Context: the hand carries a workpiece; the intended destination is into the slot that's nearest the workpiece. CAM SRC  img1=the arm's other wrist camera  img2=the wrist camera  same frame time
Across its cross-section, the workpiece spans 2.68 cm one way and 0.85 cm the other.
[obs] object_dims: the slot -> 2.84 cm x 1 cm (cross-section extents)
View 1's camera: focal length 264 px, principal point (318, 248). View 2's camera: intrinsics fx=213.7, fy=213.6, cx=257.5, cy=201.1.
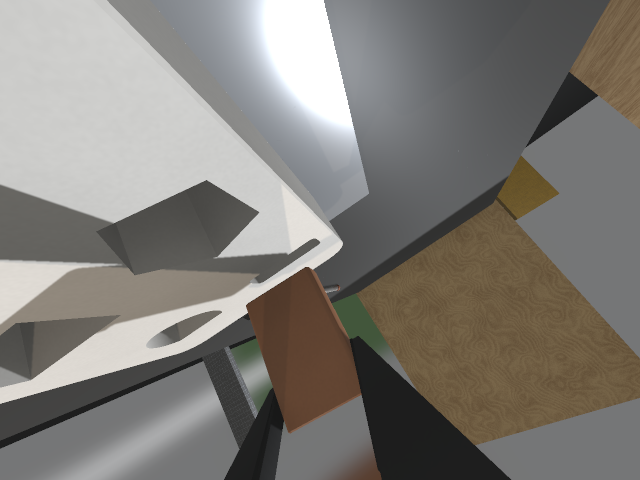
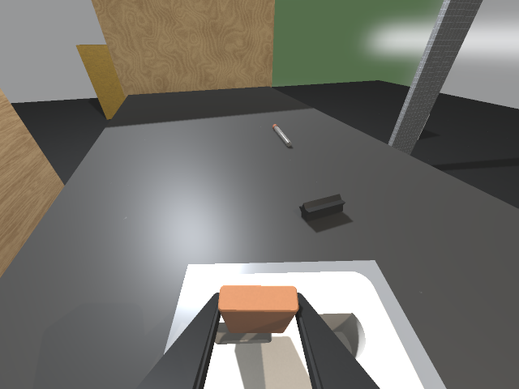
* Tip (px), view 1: (280, 288)
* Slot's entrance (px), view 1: (285, 262)
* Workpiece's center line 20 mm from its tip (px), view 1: (302, 340)
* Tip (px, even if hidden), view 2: (256, 323)
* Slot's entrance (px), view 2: (243, 332)
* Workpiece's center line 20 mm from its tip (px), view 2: (257, 313)
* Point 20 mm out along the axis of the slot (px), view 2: (241, 313)
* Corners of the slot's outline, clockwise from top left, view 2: (216, 322), (271, 320), (272, 342), (213, 344)
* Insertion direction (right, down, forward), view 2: [0.00, 0.79, 0.61]
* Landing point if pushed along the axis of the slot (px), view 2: (256, 329)
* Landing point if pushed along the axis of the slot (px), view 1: (272, 272)
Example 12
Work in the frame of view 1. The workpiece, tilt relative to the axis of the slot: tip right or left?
Right
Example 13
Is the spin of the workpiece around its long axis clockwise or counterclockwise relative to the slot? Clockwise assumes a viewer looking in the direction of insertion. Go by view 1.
Clockwise
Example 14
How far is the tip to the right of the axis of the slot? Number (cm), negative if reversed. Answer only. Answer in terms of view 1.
-0.59
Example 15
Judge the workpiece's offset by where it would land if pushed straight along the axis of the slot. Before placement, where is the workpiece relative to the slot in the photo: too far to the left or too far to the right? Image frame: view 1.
It's too far to the left.
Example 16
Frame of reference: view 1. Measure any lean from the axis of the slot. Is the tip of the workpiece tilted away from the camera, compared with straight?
Yes
